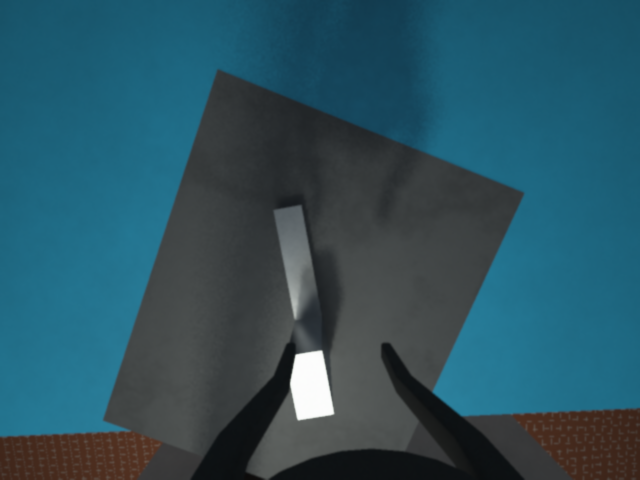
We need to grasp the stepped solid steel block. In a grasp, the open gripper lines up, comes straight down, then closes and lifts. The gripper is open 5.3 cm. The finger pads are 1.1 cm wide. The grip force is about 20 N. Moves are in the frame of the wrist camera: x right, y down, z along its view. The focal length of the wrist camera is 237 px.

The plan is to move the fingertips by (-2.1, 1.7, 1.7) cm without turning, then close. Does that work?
No

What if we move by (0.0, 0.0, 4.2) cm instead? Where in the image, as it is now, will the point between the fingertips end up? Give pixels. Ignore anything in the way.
(334, 326)

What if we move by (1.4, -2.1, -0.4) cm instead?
(361, 319)

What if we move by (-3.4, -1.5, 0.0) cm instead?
(283, 327)

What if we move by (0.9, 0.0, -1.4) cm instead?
(356, 363)
